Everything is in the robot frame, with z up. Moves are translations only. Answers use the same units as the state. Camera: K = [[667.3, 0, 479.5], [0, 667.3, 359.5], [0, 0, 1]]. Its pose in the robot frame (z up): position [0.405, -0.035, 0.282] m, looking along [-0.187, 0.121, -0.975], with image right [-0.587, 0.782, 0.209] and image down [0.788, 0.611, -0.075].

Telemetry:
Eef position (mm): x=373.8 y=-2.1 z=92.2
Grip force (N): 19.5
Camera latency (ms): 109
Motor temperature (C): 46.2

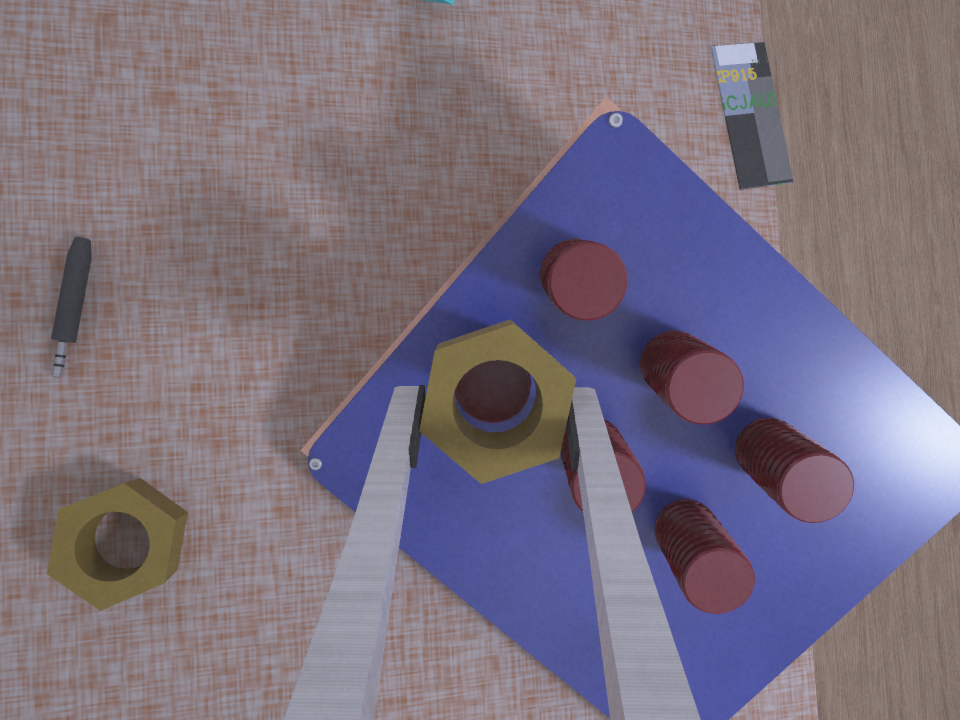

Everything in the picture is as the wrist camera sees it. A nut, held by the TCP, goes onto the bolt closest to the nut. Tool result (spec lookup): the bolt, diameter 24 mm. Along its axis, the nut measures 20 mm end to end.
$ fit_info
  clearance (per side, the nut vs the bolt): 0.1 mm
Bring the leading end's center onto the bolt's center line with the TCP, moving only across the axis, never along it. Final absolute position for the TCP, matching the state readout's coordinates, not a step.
x=373.7 y=-3.1 z=92.2

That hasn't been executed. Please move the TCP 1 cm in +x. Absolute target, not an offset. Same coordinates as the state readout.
x=383.8 y=-2.1 z=92.2
